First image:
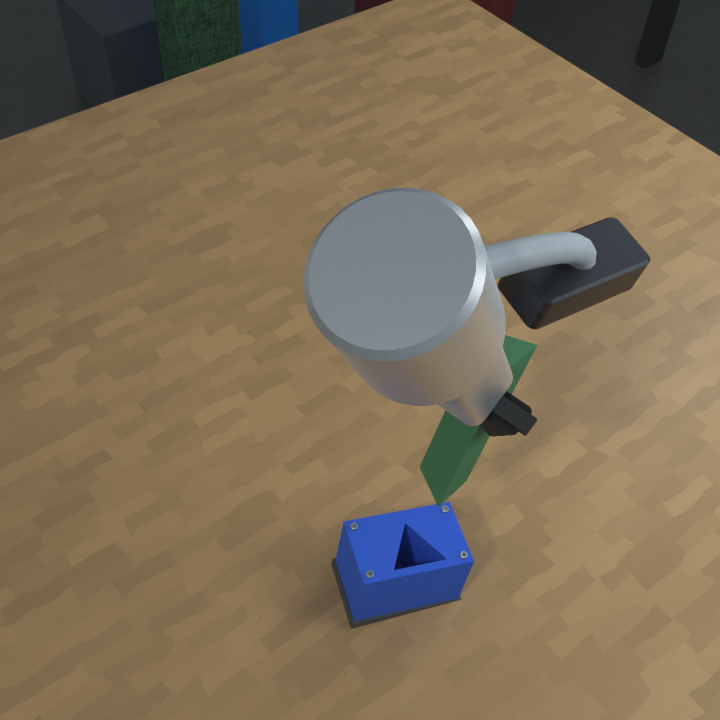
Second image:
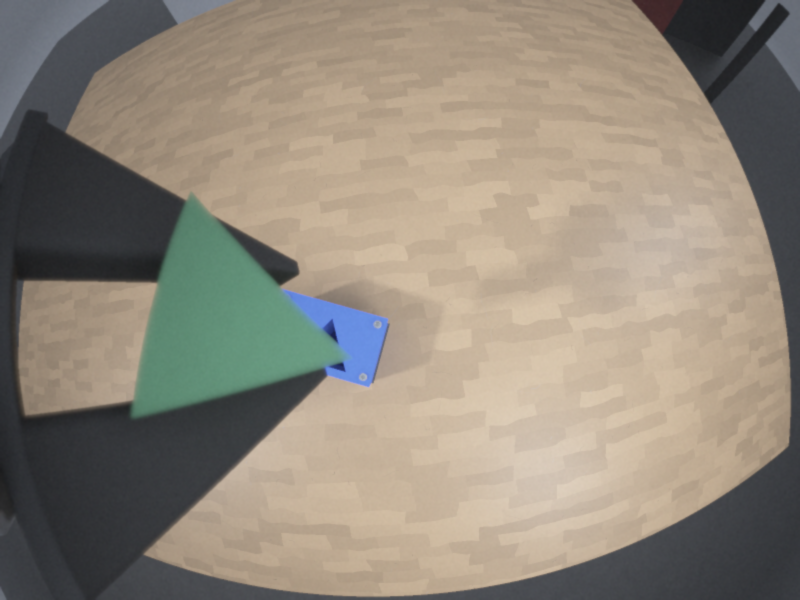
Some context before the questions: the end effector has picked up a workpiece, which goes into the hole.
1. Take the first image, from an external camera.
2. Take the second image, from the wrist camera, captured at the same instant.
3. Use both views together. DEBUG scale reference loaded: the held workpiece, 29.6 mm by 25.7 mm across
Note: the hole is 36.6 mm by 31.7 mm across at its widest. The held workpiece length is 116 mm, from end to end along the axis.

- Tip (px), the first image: [441, 484]
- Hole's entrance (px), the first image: [415, 550]
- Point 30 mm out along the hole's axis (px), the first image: [423, 525]
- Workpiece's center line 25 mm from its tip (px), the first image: [454, 458]
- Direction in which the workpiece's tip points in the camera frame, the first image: [-0.24, 0.69, 0.68]
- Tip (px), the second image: [309, 342]
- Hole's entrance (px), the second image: [323, 349]
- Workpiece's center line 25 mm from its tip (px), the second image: [302, 341]
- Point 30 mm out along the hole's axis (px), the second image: [314, 348]
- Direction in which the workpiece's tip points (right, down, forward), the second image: [-0.17, 0.15, 0.97]
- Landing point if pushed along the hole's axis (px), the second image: [332, 346]
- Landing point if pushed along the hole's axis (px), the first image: [421, 544]
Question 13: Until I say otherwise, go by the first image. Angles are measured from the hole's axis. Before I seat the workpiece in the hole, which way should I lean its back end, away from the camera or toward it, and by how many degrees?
Toward the camera, by 5 degrees.
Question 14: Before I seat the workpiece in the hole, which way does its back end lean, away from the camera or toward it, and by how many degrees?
Away from the camera, by 5 degrees.
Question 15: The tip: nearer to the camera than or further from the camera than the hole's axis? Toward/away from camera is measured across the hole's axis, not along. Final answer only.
Further
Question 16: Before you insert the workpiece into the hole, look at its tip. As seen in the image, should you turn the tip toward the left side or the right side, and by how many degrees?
The right side, 5 degrees
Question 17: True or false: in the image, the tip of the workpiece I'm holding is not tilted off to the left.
False
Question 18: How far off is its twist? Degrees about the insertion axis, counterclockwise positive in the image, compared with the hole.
+33
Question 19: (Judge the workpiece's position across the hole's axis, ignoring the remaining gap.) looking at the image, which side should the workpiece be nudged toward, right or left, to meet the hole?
left
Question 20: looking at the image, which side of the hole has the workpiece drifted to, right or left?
right
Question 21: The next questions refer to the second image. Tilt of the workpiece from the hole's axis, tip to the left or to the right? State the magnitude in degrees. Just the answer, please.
7° left
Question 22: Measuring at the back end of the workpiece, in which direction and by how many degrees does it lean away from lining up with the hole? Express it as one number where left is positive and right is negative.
-7°
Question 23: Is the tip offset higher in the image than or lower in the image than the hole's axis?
Higher
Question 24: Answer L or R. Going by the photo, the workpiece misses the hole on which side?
R
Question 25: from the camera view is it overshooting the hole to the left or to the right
to the right
